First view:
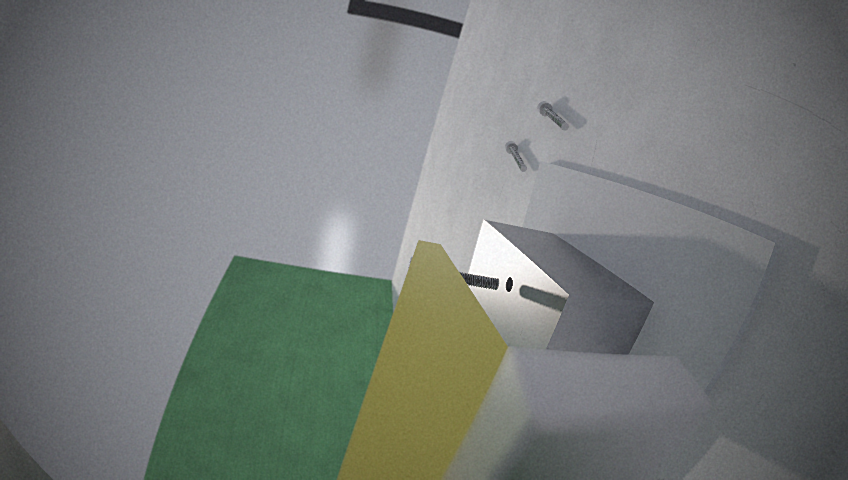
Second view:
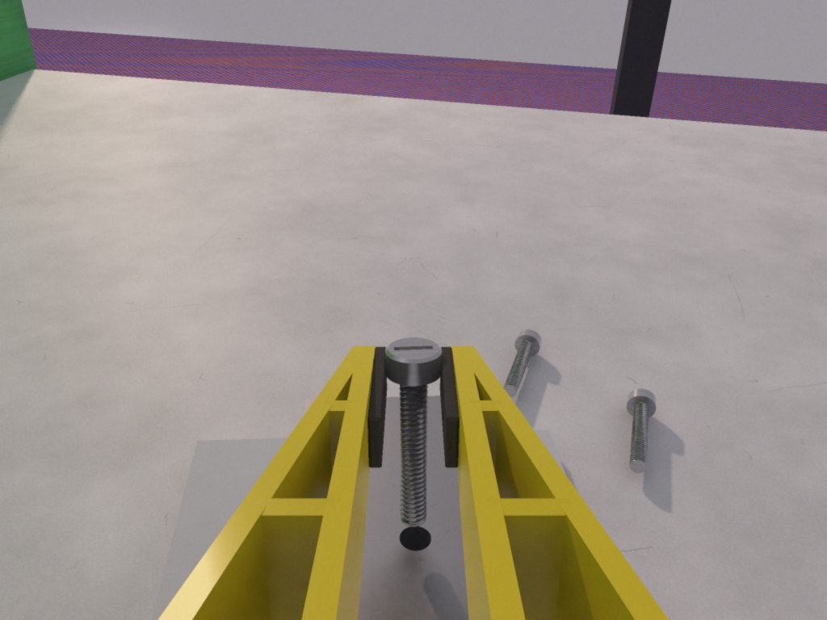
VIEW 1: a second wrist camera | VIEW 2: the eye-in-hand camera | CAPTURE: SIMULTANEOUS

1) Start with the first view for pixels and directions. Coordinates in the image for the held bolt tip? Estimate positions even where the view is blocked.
[497, 284]
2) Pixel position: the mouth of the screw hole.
[509, 284]
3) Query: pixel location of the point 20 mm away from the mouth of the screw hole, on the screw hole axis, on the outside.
[470, 279]
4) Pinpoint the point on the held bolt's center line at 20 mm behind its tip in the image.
[456, 277]
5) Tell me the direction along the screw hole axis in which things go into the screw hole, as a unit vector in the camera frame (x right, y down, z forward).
[0.96, 0.15, 0.22]
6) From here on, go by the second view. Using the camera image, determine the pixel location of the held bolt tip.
[413, 518]
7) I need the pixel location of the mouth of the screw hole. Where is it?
[415, 538]
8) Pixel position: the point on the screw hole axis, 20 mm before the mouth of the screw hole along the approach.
[418, 472]
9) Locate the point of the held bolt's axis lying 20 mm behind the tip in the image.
[413, 441]
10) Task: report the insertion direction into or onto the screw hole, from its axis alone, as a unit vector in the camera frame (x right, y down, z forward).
[-0.03, 0.86, 0.51]
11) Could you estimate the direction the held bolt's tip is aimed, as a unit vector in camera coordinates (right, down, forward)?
[0.00, 0.92, 0.38]
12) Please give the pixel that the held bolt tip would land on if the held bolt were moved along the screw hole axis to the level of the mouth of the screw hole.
[412, 538]
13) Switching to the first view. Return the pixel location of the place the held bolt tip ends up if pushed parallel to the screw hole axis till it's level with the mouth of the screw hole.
[508, 285]
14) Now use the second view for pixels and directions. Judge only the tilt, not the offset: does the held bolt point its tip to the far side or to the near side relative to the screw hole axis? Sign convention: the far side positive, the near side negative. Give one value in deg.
-8.3
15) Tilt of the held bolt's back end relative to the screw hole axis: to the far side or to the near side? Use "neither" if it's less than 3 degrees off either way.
Far side
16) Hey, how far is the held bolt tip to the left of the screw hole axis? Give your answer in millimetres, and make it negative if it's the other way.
+0.6
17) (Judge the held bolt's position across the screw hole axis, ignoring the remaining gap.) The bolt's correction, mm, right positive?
0.6 mm
